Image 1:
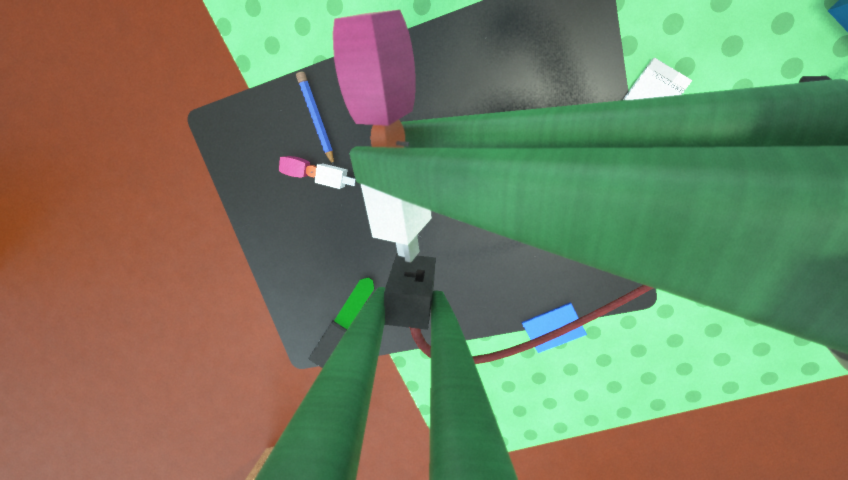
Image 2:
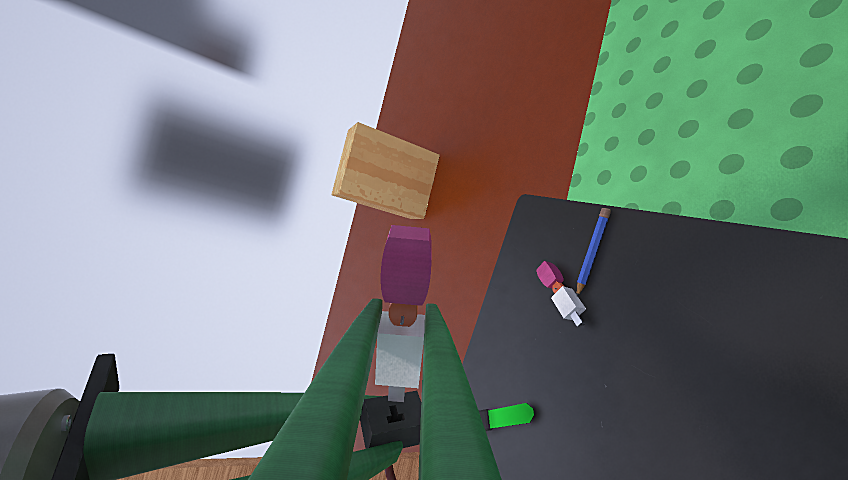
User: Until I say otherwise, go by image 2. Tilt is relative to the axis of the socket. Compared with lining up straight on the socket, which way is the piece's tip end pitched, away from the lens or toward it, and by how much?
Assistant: Toward the lens, 5°
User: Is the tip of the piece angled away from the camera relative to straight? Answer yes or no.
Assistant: no
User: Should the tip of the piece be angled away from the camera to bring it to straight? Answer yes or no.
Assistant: yes
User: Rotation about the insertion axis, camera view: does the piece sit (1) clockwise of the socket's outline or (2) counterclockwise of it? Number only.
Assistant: 1
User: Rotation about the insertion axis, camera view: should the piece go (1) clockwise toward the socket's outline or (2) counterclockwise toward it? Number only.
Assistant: 2
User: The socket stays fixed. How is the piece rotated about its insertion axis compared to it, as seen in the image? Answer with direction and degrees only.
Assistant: clockwise 21 degrees
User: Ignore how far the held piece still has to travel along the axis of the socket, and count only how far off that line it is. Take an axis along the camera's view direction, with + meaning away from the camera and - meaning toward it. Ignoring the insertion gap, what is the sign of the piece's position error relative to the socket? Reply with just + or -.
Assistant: +
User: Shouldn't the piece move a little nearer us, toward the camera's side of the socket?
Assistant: Yes
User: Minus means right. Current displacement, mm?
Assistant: 1 mm
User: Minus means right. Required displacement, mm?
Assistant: -1 mm
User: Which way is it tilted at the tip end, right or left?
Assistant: right
